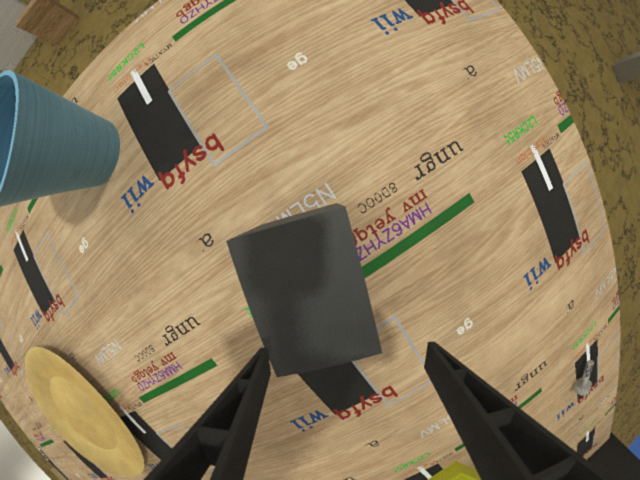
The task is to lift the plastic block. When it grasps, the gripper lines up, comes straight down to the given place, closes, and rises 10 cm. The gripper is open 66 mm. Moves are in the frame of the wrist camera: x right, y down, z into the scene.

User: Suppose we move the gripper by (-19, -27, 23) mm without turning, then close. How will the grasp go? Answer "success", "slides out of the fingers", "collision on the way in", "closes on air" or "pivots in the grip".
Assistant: success

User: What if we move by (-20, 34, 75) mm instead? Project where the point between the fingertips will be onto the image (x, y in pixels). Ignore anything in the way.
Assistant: (308, 361)

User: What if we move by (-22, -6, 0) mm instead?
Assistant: (295, 347)

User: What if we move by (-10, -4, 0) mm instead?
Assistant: (324, 353)

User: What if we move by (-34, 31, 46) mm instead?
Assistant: (282, 376)
